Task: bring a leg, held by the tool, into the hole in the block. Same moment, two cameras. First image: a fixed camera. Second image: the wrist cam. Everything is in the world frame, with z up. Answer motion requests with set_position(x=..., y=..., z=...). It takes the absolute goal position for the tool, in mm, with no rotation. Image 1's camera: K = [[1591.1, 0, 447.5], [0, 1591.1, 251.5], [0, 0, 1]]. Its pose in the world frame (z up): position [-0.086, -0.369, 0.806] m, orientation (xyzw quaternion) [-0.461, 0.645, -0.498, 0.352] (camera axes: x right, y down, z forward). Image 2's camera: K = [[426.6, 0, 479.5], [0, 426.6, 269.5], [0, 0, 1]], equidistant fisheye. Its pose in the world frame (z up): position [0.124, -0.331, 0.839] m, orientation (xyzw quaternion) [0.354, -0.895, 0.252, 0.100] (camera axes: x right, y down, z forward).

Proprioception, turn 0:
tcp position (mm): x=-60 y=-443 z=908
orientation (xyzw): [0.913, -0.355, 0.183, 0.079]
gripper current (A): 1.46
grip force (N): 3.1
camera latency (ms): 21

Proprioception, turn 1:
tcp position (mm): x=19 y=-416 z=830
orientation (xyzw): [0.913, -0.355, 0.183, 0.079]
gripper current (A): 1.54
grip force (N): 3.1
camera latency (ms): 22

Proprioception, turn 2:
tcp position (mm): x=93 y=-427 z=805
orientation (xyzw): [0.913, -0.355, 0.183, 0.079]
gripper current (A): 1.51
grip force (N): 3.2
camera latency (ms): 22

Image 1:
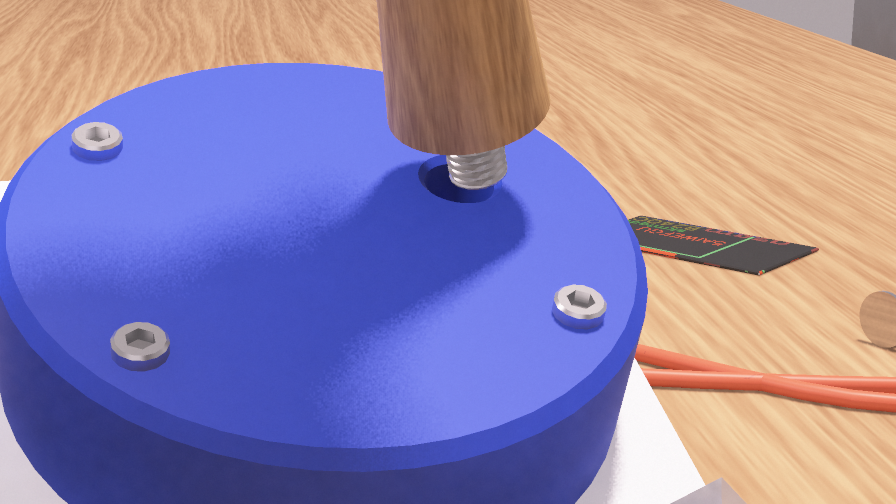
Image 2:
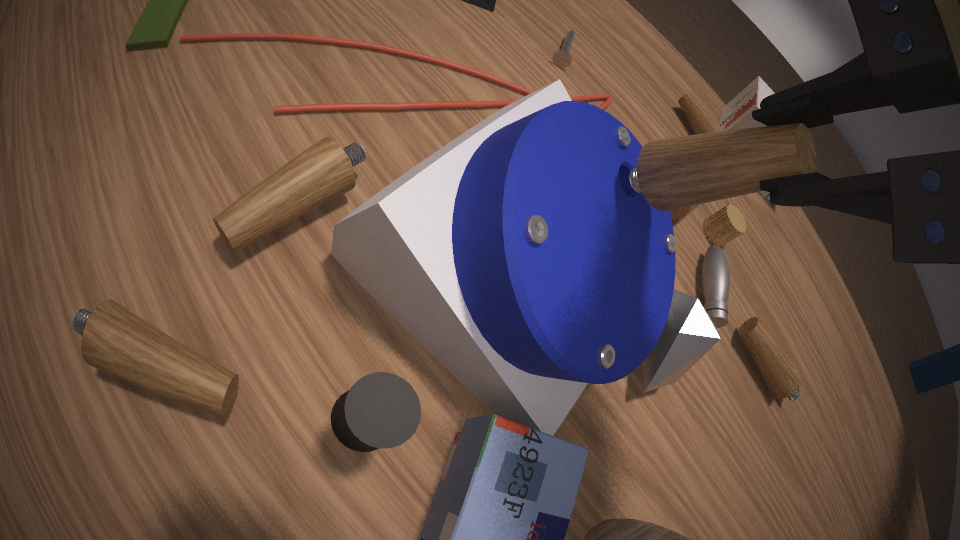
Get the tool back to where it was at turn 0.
set_position(x=-60, y=-443, z=908)
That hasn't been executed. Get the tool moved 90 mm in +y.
set_position(x=93, y=-337, z=805)
